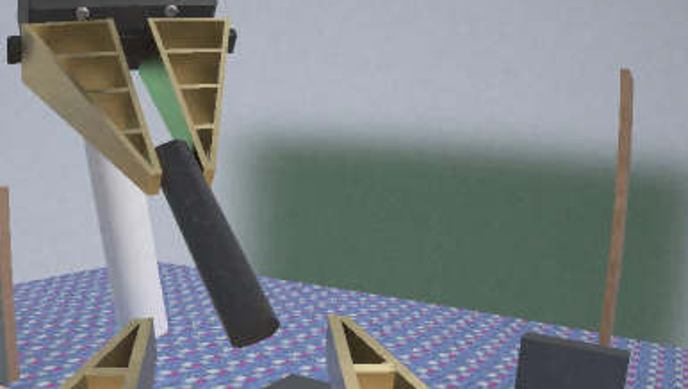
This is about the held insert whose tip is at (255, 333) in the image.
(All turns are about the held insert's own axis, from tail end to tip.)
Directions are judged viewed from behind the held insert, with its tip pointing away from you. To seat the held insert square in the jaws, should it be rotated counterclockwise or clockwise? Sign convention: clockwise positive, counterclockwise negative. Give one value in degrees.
-20

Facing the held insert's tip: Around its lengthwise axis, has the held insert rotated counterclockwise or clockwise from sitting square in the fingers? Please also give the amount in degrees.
20° counterclockwise
